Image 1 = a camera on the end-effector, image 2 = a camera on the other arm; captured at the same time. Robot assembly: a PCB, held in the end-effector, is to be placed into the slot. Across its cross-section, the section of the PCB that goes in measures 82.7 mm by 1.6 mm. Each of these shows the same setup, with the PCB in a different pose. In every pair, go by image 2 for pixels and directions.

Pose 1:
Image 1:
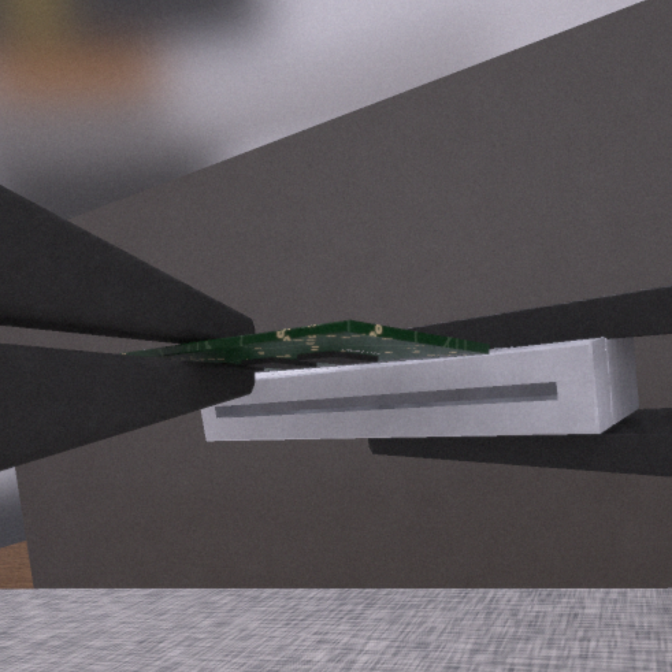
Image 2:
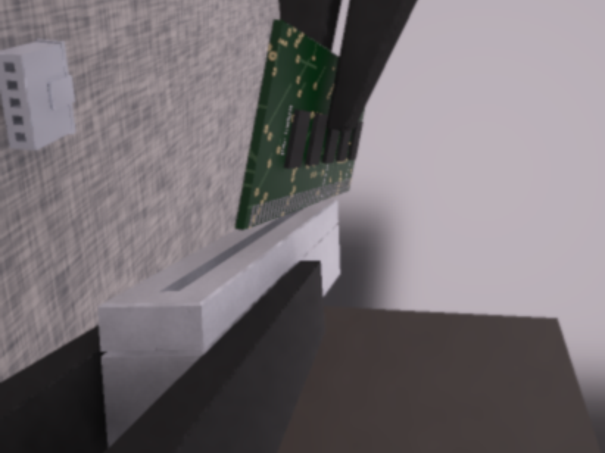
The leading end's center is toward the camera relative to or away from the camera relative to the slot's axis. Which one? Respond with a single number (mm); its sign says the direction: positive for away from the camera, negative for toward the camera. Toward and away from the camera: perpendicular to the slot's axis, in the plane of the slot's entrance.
+3.1
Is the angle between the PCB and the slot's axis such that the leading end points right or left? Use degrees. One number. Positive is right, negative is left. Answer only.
-12.3
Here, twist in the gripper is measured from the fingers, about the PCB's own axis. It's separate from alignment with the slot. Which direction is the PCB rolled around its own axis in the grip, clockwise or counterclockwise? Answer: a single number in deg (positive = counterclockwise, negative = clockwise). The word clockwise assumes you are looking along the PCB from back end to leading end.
0.0

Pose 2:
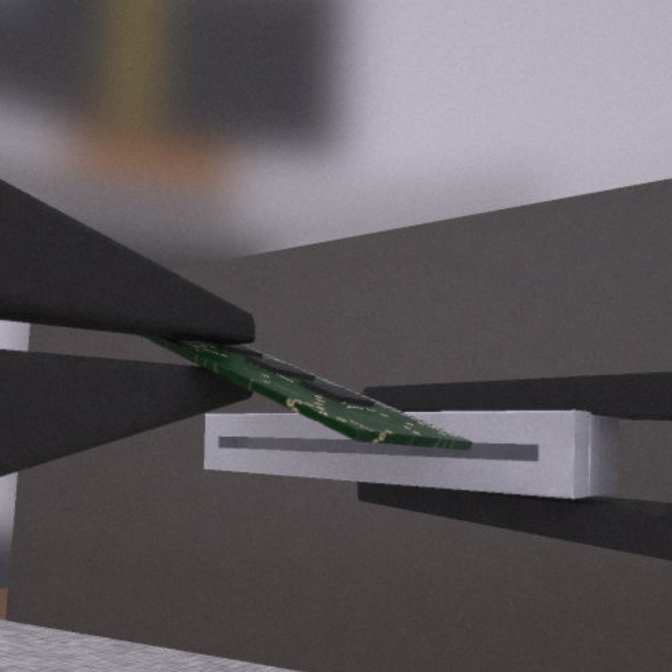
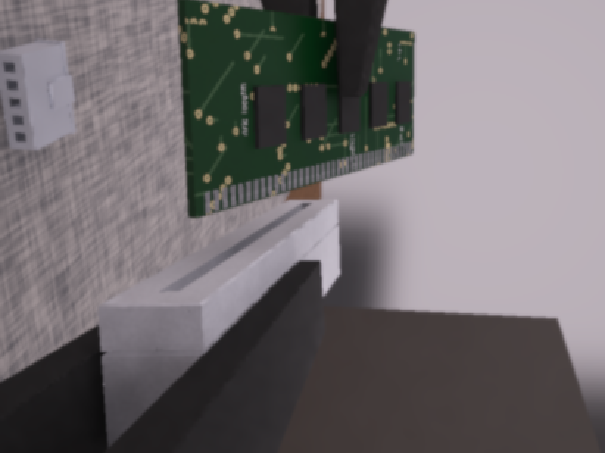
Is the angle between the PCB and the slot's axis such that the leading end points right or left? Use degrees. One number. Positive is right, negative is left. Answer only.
-0.9
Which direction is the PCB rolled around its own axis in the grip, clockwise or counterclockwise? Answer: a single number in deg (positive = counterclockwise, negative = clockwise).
-20.8
